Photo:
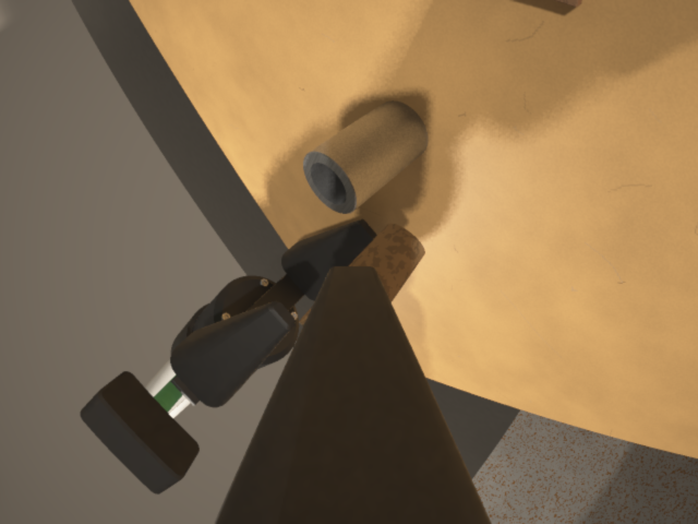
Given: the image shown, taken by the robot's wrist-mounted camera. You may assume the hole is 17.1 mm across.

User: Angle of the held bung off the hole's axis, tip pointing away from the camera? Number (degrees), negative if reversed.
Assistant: -10

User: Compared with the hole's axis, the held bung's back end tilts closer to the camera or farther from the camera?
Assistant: farther

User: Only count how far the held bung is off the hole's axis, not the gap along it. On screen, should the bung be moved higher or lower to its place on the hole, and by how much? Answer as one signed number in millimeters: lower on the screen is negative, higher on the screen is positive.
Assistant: +29.5 mm

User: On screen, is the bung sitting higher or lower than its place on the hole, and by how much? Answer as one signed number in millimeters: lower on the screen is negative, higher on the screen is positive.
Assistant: -29.5 mm

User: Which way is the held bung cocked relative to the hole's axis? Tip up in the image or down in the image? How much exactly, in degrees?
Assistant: 8 degrees up

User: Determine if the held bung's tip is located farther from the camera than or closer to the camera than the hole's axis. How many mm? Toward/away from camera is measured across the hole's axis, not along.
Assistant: 20.0 mm closer

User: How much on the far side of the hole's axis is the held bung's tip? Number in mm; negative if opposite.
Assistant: -20.0

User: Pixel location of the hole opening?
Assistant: (328, 184)

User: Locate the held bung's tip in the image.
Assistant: (405, 240)

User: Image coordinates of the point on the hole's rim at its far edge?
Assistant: (320, 193)

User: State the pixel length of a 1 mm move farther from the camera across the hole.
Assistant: 1.5

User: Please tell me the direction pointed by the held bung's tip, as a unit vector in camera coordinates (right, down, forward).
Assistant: [0.63, -0.74, 0.24]

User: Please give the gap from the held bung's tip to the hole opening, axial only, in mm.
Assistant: 3.5

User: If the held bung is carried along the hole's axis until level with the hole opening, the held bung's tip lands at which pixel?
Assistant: (412, 233)

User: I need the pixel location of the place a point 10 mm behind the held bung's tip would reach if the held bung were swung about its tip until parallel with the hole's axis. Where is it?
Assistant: (384, 261)

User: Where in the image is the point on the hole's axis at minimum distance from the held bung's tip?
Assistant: (320, 189)
